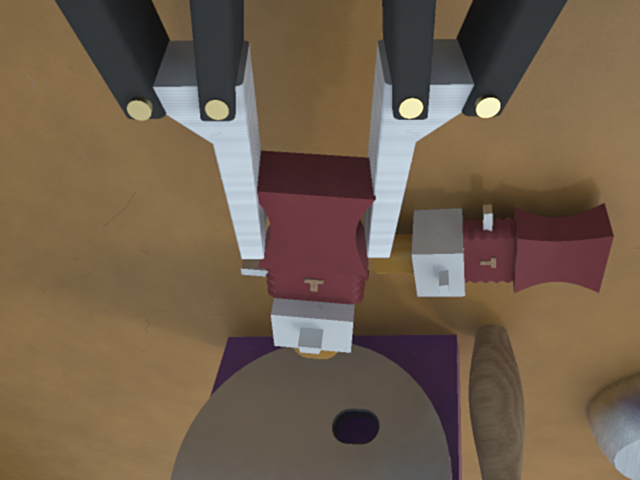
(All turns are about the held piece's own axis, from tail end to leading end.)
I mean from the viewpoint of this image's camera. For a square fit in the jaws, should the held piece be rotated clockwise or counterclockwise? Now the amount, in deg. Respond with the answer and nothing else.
counterclockwise, 6.7°

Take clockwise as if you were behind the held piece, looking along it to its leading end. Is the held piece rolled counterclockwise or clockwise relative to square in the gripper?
clockwise
